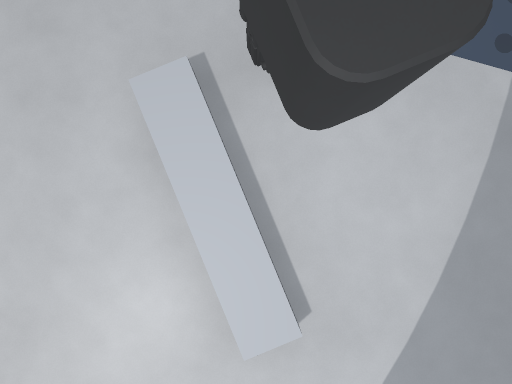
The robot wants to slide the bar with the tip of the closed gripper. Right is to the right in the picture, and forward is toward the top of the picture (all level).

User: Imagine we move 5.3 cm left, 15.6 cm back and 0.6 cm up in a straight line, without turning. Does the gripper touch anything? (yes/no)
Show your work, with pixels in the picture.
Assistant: Path of the gripper's tip: [269, 48] to [180, 305]
Height above the table: 1.0 cm to 1.6 cm
After 5.5 cm, a finger hits the bar at [216, 129].
Answer: yes
